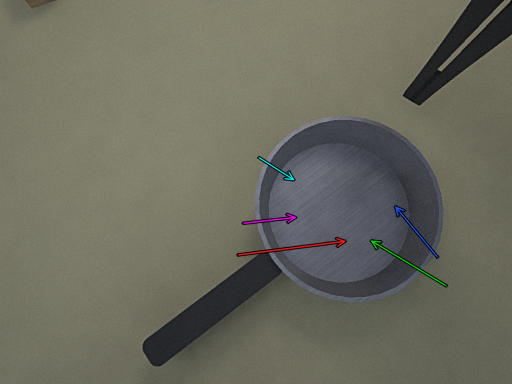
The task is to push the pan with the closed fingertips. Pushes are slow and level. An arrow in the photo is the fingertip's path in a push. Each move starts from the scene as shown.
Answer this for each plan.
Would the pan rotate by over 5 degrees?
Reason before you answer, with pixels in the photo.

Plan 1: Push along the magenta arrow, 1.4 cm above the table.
Center of mass: [332, 214]
Path: [243, 223] to [295, 217]
Looking along the push, its line passes 0.1 cm left of the center of mass.
That leaves almost no lever to turn it.
Answer: No.

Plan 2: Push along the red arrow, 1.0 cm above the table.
Center of mass: [332, 214]
Path: [238, 254] to [344, 241]
Looking along the push, its line passes 2.3 cm right of the center of mass.
Pushing on the right turns it counterclockwise.
Answer: Yes.

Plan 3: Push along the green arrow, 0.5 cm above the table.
Center of mass: [332, 214]
Path: [446, 285] to [371, 241]
Looking along the push, its line passes 0.1 cm left of the center of mass.
That leaves almost no lever to turn it.
Answer: No.
